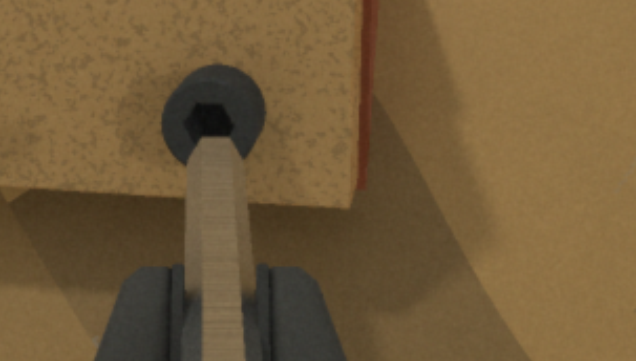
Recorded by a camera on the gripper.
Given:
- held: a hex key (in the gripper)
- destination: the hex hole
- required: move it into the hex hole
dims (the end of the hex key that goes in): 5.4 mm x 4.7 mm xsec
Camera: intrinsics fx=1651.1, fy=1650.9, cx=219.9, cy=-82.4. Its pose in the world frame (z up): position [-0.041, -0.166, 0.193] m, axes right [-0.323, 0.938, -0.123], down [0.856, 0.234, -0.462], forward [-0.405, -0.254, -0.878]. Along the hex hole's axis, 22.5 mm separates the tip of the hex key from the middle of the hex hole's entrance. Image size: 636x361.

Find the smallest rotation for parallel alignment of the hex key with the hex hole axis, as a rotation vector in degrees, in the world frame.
[8, 2, -6]
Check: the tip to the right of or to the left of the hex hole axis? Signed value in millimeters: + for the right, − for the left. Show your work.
Tip at (215, 160), hex hole at (208, 126)
Gap along the axis ≈ 22.5 mm
Pushed straight in, it lands at (249, 105)
Its miss has a component of 40.7 px to the right
Scale that way ≈ 8.99 px/mm
Offset = 40.7 / 8.99 = 4.5 mm
Answer: 4.5
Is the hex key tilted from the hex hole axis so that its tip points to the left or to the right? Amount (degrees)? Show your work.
Tip at (215, 160)
30 mm back along its center line: (218, 262)
If it were straight, that would be at (152, 261)
The difference has a component of 64.9 px to the right
At about 12.57 px/mm, that's 64.9 / 12.57 = 5.2 mm
Its rear end leans asin(5.2 / 30) = 10° that way, so its tip points to the left
Answer: 10° left
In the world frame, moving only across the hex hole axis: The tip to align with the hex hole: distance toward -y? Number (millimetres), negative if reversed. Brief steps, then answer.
Move to the right ≈ -4.5 mm, along [-0.24, 0.97, 0.01]
Move toward the bottom of the picture ≈ 2.5 mm, along [0.80, 0.20, -0.57]
y: -4.5 × 0.97 + 2.5 × 0.2 = -3.9 mm
Answer: 3.9
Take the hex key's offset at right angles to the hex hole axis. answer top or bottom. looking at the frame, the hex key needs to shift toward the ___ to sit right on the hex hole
bottom
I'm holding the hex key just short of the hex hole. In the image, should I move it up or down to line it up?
down
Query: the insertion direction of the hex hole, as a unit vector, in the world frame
[-0.55, -0.13, -0.82]
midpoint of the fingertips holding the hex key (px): (220, 279)
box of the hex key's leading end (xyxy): [189, 136, 241, 183]
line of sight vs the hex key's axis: 15°
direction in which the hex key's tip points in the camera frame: [-0.01, -0.12, 0.99]
